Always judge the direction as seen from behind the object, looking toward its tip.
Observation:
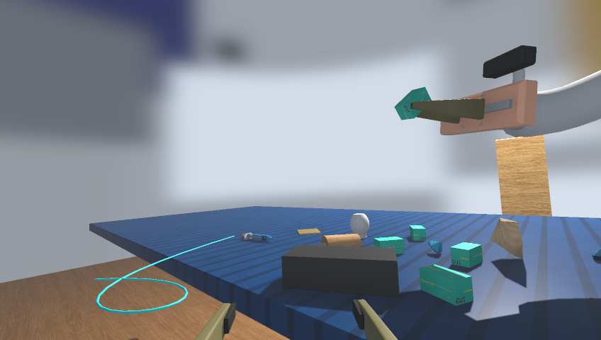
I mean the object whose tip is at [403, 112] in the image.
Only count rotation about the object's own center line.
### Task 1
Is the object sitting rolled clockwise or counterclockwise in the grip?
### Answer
counterclockwise
